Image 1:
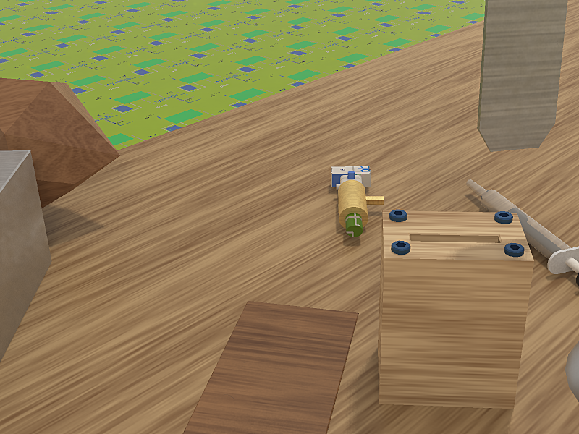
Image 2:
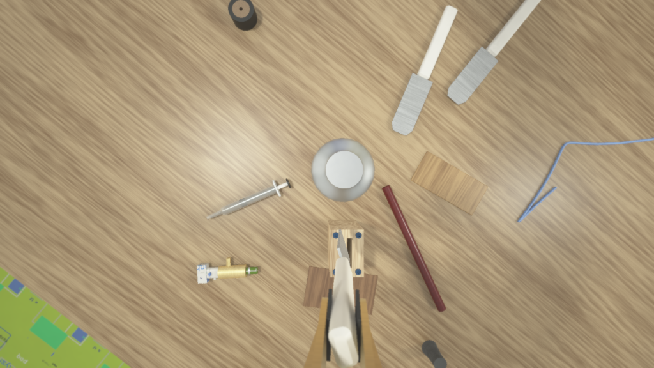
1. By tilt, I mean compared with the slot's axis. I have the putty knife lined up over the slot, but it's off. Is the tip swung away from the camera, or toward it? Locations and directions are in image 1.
Toward the camera.

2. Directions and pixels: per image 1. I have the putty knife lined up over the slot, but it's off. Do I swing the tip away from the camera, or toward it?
Away from the camera.

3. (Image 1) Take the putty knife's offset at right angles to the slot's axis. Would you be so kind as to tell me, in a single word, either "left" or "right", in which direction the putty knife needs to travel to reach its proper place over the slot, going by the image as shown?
left

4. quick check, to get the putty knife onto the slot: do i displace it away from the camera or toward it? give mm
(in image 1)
toward the camera, 11.2 mm

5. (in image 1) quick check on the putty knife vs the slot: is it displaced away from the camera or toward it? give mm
away from the camera, 11.2 mm

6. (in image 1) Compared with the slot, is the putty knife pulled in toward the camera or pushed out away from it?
Pushed out
